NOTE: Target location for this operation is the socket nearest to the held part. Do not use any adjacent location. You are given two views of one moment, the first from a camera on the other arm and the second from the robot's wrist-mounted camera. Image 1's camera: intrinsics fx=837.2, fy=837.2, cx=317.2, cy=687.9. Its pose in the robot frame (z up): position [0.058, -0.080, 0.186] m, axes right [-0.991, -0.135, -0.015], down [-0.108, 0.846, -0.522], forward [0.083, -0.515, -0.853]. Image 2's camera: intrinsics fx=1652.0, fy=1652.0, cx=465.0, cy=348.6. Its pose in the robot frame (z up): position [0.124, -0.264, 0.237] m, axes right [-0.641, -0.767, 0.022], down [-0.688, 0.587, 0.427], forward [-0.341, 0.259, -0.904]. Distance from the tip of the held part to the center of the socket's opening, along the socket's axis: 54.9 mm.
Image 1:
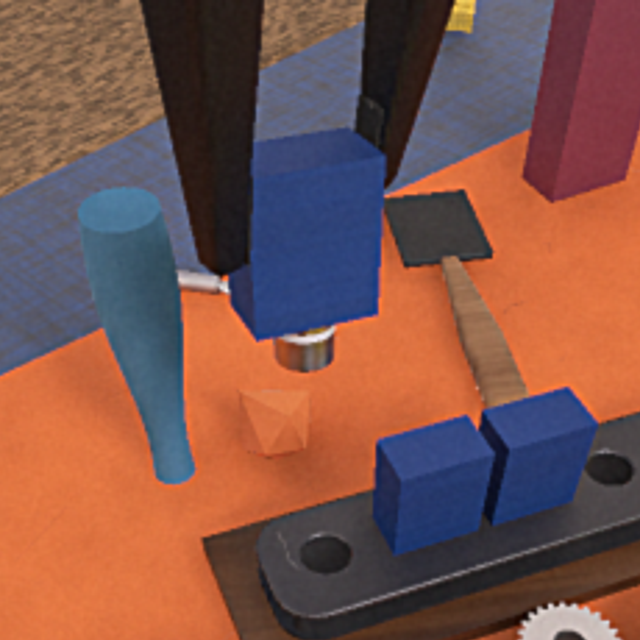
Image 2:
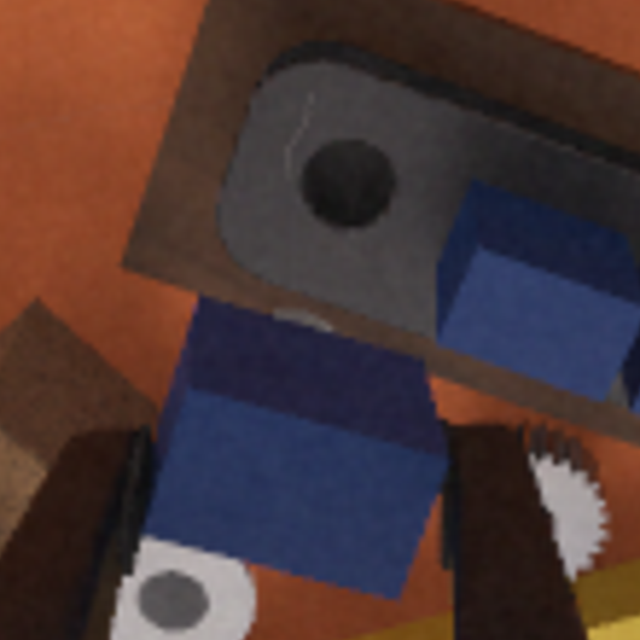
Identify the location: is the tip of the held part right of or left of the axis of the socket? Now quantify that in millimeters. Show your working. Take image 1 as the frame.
Tip at (304,356), socket at (326,553)
Gap along the axis ≈ 54.9 mm
Pushed straight in, it lands at (311,558)
Its miss has a component of 15.0 px left
Scale that way ≈ 4.25 px/mm
Offset = 15.0 / 4.25 = 3.5 mm
Answer: 3.5 mm left
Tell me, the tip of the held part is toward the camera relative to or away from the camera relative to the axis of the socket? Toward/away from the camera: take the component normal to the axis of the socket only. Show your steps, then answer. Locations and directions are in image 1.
Image 1: tip at (304,356), socket at (326,553)
Image 2: tip at (289,360), socket at (349,185)
Let g be the gap along the axis, d the offset away from image 1's camera, and s the offset to the right in image 1
s ≈ -3.5 mm
In image 1 it looks 34.6 mm out along the axis: 0.65 g + 0.76 d + 0.01 s = 34.6
In image 2 it looks 17.9 mm out along the axis: 0.34 g - 0.79 d + 0.51 s = 17.9
Solving: g = 54.8 mm, d = -1.3 mm
Answer: toward
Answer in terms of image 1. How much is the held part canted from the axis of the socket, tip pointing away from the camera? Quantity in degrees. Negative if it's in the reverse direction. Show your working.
If it were straight, the held part would be seen about 53° from end-on
It's seen about 61° from end-on
Its back end leans 61 - 53 = 8° away from the camera, so its tip points toward the camera
Answer: -8
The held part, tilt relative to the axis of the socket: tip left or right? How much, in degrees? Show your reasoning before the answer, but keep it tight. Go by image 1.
Tip at (304,356)
30 mm back along its center line: (300,170)
If it were straight, that would be at (299,182)
The difference has a component of 1.2 px right
At about 6.68 px/mm, that's 1.2 / 6.68 = 0.2 mm
Its back end leans asin(0.2 / 30) = 0° that way
Answer: 0°
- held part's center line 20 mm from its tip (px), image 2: (293,438)
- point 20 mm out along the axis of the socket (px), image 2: (342,242)
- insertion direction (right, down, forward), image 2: [-0.02, -0.43, 0.90]
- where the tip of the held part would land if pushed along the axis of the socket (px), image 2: (321,176)
